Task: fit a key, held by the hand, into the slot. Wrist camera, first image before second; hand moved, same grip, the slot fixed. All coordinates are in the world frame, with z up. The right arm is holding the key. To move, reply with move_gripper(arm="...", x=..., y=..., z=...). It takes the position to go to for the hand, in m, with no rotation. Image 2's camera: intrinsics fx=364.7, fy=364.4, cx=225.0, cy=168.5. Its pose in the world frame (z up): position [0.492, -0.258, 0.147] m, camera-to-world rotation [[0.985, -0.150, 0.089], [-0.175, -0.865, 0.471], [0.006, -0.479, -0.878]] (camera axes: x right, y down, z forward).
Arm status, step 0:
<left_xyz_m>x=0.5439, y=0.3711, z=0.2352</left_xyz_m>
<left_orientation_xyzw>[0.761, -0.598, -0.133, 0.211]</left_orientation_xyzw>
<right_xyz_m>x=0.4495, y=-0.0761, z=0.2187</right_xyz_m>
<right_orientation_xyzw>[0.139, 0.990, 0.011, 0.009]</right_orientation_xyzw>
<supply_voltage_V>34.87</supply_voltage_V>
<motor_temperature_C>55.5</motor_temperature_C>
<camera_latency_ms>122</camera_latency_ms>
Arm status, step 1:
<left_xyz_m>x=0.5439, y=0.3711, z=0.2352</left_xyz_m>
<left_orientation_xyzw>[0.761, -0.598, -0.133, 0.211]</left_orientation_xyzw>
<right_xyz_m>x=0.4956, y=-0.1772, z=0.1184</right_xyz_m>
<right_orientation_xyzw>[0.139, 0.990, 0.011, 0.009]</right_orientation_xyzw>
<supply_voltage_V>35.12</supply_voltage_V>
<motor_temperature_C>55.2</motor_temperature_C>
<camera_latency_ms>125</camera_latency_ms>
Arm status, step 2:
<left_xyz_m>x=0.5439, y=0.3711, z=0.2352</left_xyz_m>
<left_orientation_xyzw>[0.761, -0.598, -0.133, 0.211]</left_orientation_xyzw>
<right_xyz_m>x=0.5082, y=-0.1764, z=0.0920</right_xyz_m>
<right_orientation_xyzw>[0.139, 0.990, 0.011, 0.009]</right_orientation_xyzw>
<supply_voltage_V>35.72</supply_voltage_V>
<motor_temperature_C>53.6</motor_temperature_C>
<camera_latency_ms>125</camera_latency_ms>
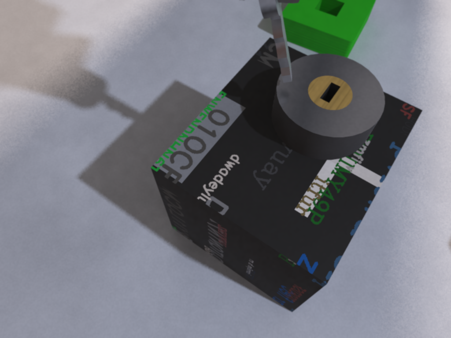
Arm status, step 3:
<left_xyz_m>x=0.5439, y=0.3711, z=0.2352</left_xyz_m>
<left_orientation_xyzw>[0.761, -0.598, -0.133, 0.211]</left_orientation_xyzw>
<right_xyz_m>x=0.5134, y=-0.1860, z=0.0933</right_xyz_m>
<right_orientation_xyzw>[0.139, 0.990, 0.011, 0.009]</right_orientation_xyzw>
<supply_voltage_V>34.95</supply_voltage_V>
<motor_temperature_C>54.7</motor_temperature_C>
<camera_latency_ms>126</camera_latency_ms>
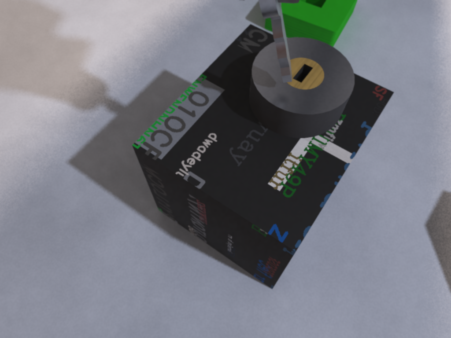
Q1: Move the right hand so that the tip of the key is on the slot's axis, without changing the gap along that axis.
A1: move_gripper(arm="right", x=0.5203, y=-0.1804, z=0.0933)
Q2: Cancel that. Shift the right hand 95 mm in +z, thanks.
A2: move_gripper(arm="right", x=0.5134, y=-0.1860, z=0.1883)
